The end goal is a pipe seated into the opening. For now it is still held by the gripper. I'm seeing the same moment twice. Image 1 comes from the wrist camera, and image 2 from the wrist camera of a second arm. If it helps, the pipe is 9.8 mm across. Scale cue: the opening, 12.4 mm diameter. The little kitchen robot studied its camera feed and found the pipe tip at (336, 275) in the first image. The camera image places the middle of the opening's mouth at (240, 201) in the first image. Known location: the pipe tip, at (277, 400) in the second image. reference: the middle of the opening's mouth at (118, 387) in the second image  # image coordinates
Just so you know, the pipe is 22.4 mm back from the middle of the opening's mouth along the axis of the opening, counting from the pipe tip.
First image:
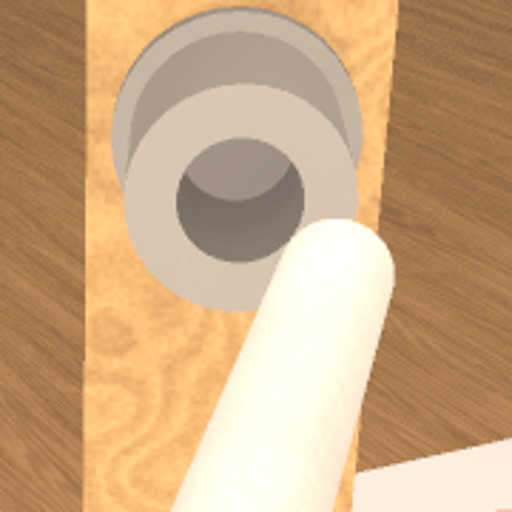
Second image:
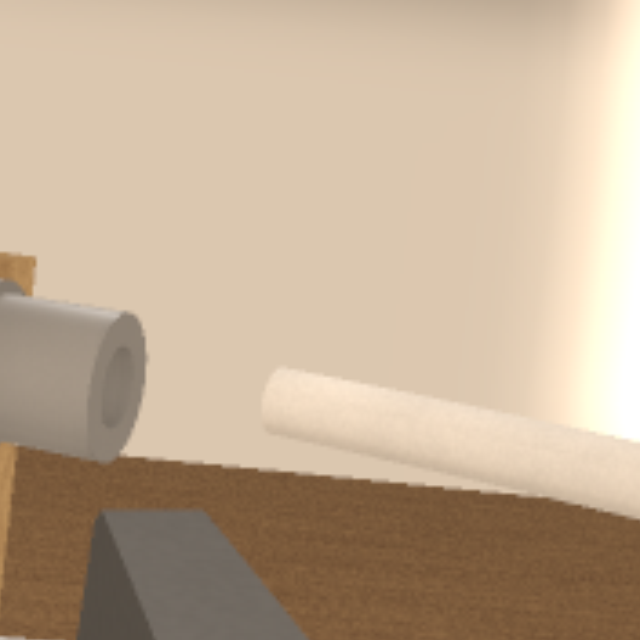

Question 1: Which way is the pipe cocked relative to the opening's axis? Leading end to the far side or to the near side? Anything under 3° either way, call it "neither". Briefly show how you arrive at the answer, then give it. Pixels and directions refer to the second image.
If it were straight, the pipe would be seen about 75° from end-on
It's seen about 64° from end-on
Its back end leans 75 - 64 = 11° to the near side, so its leading end points to the far side
=> far side
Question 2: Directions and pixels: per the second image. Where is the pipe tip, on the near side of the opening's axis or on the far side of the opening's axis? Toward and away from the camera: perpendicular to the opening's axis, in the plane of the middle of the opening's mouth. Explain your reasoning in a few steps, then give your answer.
The second image: leading end at (277, 400), opening at (118, 387)
The first image: leading end at (336, 275), opening at (240, 201)
Let g be the gap along the axis, d the offset away from the second image's camera, and s the offset downward in the second image
s ≈ -2.3 mm
In the second image it looks 23.6 mm out along the axis: 0.93 g + 0.36 d = 23.6
In the first image it looks 7.7 mm across the axis (right is positive): 0.96 d - 0.27 s = 7.7
Solving: g = 22.5 mm, d = 7.4 mm
=> far side
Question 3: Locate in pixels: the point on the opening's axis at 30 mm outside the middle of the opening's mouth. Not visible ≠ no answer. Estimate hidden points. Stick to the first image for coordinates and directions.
(248, 317)
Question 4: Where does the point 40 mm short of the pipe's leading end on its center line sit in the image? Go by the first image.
(265, 475)
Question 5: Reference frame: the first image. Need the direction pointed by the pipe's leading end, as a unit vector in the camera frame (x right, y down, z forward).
[0.23, -0.50, 0.84]
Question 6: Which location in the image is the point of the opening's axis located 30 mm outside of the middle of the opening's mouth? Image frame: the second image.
(311, 423)
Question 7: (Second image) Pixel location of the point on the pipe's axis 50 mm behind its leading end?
(599, 471)
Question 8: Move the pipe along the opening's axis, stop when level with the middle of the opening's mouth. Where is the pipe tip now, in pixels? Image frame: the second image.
(137, 375)
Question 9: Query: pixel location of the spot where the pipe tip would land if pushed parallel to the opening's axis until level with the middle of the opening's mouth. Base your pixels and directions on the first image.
(321, 192)
